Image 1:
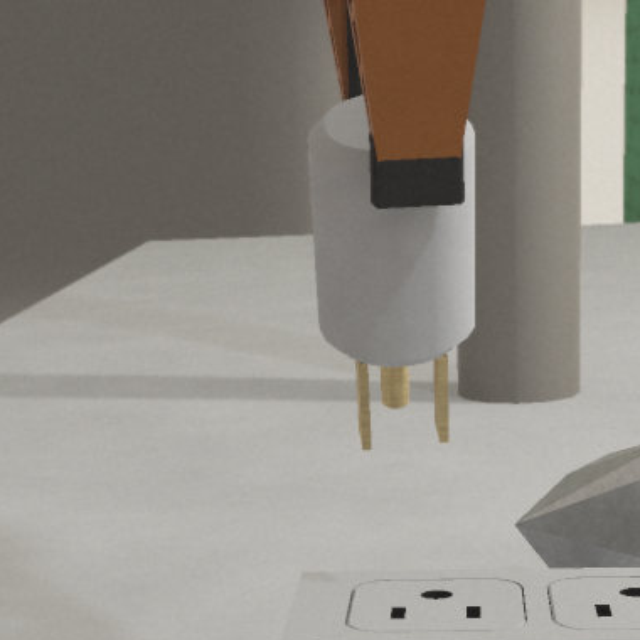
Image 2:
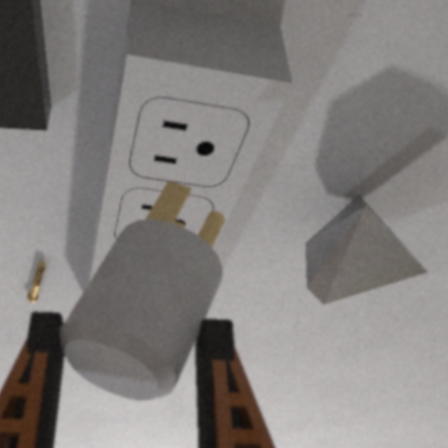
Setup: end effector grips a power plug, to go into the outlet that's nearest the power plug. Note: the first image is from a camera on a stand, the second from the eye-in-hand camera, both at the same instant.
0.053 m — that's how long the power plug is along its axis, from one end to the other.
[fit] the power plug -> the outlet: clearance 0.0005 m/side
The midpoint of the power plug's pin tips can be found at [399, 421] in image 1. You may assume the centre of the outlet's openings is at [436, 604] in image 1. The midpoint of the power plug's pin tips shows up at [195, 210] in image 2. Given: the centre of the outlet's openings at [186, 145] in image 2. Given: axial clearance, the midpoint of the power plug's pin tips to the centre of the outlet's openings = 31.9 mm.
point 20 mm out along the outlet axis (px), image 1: [434, 490]
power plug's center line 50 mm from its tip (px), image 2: [116, 359]
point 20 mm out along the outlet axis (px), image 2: [187, 193]
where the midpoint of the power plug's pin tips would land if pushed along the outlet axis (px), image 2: [192, 130]
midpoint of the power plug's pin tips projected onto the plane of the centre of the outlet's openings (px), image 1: [403, 603]
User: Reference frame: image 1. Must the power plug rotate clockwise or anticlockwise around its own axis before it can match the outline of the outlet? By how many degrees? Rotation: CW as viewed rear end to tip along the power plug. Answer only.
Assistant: clockwise, 8°
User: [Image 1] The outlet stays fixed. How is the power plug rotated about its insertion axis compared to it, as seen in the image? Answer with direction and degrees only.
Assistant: counterclockwise 8 degrees
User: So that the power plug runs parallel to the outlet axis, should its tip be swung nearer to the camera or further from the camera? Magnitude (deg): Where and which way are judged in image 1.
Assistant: nearer, 22°
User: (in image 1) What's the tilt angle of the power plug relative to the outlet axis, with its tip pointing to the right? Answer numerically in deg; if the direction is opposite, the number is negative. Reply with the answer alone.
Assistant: 0
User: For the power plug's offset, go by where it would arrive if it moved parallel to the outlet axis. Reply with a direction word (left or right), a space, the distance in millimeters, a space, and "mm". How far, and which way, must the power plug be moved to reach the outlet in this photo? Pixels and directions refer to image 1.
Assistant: right 6 mm
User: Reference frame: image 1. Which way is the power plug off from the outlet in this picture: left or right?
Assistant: left
